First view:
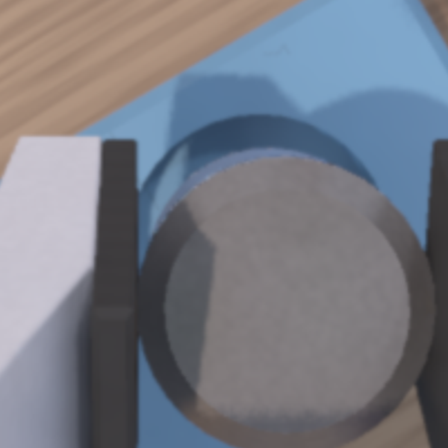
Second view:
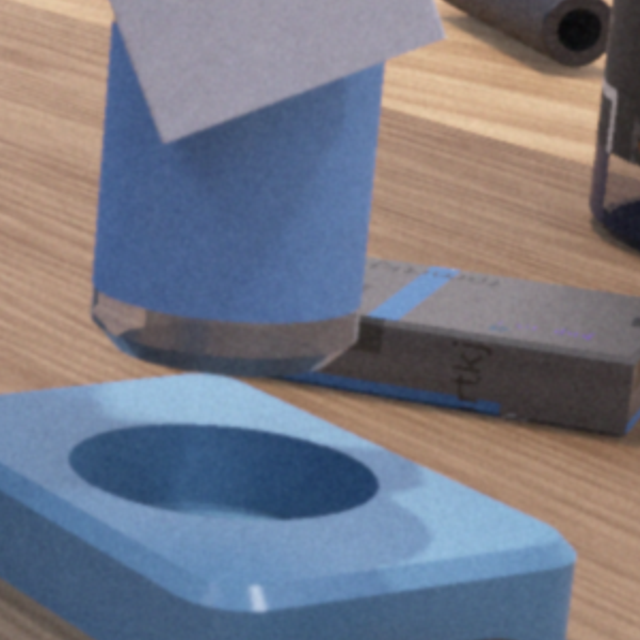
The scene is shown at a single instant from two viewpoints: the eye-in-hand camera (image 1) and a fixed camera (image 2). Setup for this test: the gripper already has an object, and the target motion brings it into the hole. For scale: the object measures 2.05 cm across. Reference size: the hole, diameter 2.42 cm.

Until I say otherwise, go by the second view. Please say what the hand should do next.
It's lined up and straight, so guide it straight in.
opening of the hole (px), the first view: [259, 246]
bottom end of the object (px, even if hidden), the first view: [267, 267]
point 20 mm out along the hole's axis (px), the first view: [274, 267]
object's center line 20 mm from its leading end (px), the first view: [278, 292]
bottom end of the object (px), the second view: [220, 349]
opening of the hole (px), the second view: [222, 469]
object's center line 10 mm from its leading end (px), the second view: [231, 223]
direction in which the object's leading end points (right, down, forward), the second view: [-0.04, 0.97, 0.25]
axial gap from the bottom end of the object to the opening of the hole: 10 mm
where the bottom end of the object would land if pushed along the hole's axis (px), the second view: [210, 469]
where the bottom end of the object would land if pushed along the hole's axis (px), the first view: [260, 256]
